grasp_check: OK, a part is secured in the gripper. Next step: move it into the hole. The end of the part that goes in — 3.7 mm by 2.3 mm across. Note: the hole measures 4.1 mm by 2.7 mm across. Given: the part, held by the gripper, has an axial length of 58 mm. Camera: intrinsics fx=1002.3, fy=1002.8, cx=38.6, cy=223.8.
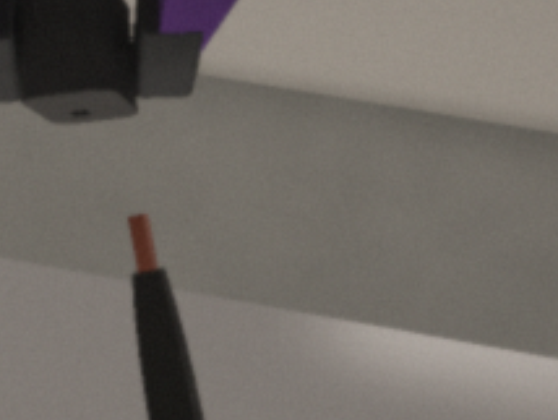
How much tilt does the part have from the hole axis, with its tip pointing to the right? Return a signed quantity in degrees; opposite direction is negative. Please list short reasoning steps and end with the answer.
Tip at [137, 215]
20 mm back along its center line: [163, 352]
If it were straight, that would be at [148, 355]
The difference has a component of 15.3 px to the right
At about 7.08 px/mm, that's 15.3 / 7.08 = 2.2 mm
Its rear end leans asin(2.2 / 20) = 6° that way, so its tip points to the left
Answer: -6
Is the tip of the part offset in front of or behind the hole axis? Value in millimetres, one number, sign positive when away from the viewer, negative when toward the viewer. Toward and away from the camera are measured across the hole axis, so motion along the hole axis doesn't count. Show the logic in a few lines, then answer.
Tip at [137, 215], hole at [80, 113]
Gap along the axis ≈ 15.7 mm
Pushed straight in, it lands at [129, 107]
Its miss has a component of 1.8 px toward the viewer
Scale that way ≈ 1.31 px/mm
Offset = 1.8 / 1.31 = 1.4 mm
Answer: -1.4
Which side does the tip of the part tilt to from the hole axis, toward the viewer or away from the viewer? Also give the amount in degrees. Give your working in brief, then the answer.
If it were straight, the part would be seen about 85° from end-on
It's seen about 89° from end-on
Its rear end leans 89 - 85 = 4° away from the viewer, so its tip points toward the viewer
Answer: Toward, 4 deg
